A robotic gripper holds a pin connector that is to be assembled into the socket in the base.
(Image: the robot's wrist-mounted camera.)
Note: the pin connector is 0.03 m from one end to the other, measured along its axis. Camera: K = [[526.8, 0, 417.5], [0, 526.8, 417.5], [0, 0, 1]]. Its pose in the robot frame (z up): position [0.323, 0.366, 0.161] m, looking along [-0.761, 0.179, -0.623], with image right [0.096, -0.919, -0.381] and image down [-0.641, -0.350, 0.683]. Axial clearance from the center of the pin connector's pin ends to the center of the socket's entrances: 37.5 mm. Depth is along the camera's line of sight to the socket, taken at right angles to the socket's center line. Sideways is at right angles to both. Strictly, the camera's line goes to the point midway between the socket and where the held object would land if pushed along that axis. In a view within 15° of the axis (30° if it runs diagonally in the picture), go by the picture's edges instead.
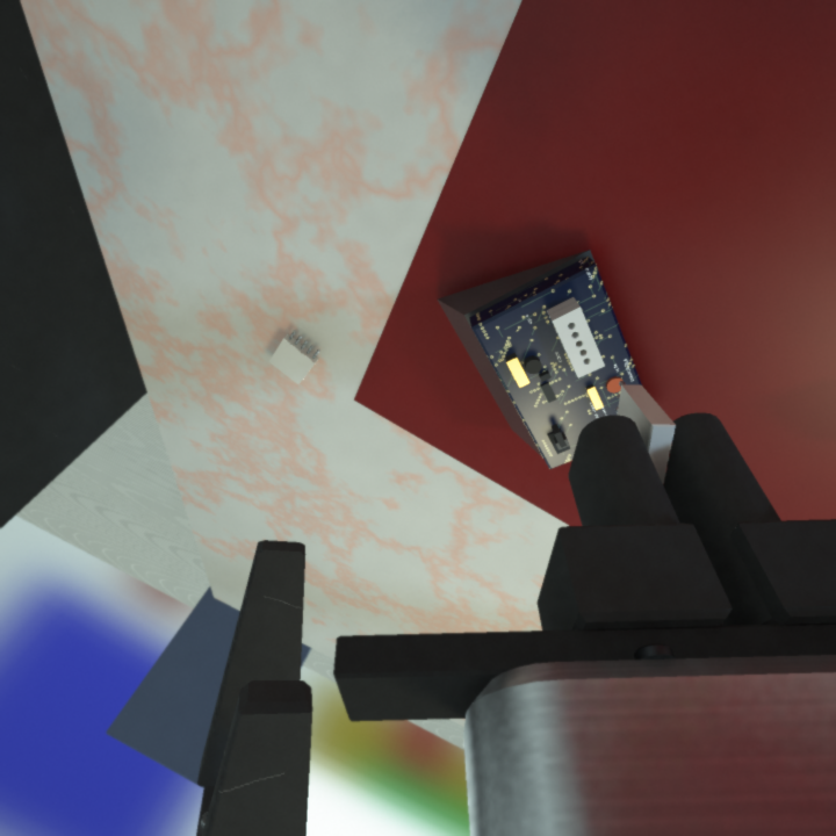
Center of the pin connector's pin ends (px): [617, 409]
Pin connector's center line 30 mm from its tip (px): [655, 466]
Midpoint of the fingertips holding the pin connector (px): [639, 449]
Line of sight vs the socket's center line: 31°
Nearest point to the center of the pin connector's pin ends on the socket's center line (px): [617, 409]
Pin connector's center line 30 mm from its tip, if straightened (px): [664, 488]
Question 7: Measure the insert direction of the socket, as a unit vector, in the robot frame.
[-0.27, 0.35, -0.90]
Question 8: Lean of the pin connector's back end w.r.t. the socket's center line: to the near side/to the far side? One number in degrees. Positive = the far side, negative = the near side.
-12
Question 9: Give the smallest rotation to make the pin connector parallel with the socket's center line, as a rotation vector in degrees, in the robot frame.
[6, -8, -5]
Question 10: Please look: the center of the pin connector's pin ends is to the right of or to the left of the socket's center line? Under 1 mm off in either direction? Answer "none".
none
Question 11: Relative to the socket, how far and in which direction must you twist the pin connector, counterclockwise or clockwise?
Twist it 28° counterclockwise.
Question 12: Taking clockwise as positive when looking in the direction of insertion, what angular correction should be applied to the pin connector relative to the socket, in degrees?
-28°
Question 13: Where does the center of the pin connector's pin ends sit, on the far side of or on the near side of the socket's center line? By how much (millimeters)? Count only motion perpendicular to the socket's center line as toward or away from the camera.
0.0 mm
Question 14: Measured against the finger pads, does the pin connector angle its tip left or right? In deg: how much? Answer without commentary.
Right, 6°
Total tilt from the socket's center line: 12°
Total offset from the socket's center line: 0.1 mm
